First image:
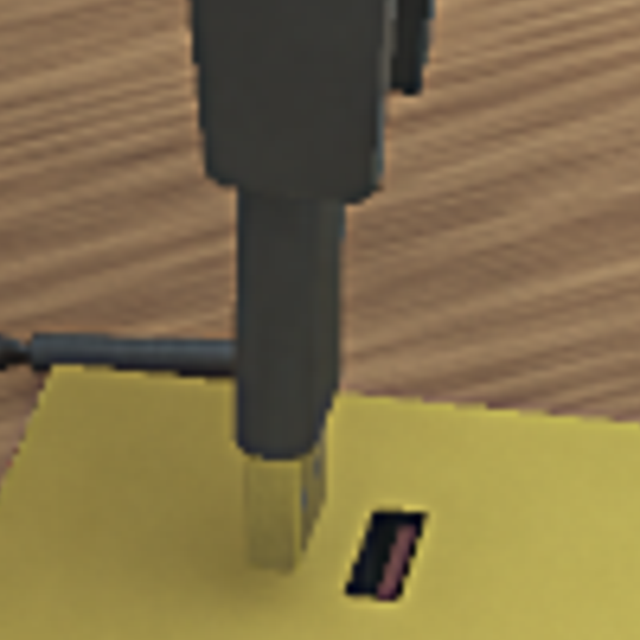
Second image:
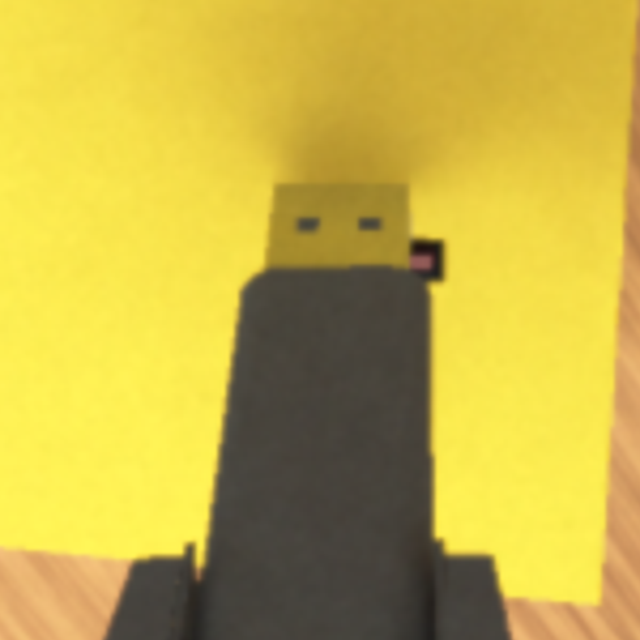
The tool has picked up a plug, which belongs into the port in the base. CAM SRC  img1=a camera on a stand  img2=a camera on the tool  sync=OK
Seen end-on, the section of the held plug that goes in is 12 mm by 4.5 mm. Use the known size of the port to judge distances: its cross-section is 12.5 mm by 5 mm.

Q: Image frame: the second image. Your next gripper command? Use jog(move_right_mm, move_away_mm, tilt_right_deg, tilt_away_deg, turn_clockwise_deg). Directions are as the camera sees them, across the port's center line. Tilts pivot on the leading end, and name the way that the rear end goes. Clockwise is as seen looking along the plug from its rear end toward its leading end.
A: jog(4.2, 7.4, -7, -1, 1)
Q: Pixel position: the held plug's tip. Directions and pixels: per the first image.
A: (285, 534)
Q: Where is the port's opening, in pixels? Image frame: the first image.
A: (386, 554)
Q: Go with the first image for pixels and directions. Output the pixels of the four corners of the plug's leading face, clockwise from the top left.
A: (274, 494), (325, 500), (296, 575), (245, 568)
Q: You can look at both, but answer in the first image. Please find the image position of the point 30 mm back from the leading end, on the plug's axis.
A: (290, 231)
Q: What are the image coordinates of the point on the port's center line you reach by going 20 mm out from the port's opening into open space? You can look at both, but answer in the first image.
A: (376, 369)
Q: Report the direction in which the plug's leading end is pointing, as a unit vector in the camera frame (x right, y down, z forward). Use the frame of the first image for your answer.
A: [-0.03, 0.82, 0.57]
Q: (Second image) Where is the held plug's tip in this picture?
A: (342, 202)
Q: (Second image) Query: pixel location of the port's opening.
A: (378, 256)
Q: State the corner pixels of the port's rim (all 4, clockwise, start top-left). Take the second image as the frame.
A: (310, 228), (446, 239), (445, 284), (311, 273)
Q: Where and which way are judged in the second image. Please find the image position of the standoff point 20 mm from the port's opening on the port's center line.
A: (345, 416)
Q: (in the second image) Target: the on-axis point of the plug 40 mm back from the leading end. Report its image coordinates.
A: (316, 595)
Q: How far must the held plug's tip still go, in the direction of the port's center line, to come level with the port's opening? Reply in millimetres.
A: 3 mm
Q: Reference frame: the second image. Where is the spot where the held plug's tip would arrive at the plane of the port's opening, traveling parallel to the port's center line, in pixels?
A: (348, 179)
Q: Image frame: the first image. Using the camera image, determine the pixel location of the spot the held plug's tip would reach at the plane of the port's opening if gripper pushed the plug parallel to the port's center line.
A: (287, 564)
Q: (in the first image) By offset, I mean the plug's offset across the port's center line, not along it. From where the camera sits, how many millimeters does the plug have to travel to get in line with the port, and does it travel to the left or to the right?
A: 9 mm, to the right
